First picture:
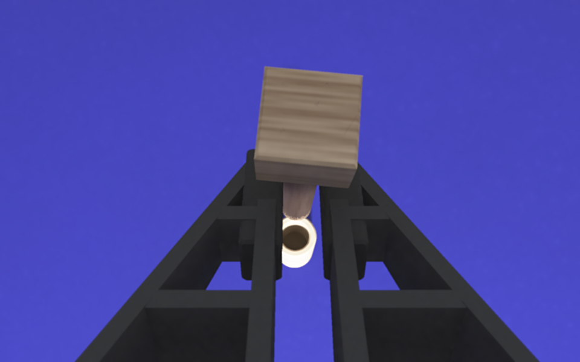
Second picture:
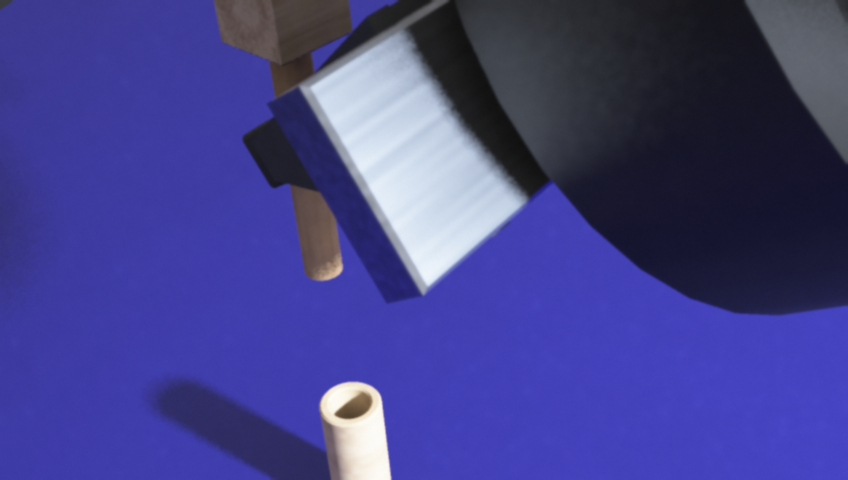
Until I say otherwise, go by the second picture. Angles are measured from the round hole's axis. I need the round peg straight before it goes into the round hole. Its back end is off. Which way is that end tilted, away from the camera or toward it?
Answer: Away from the camera.

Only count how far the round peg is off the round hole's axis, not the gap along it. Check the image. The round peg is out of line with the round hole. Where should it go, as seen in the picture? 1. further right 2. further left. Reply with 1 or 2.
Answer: 1

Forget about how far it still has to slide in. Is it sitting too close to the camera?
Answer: No

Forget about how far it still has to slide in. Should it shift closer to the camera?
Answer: Yes

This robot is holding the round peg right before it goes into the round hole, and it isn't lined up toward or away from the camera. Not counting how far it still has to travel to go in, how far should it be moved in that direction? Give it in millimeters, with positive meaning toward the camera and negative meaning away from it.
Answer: +1.5 mm
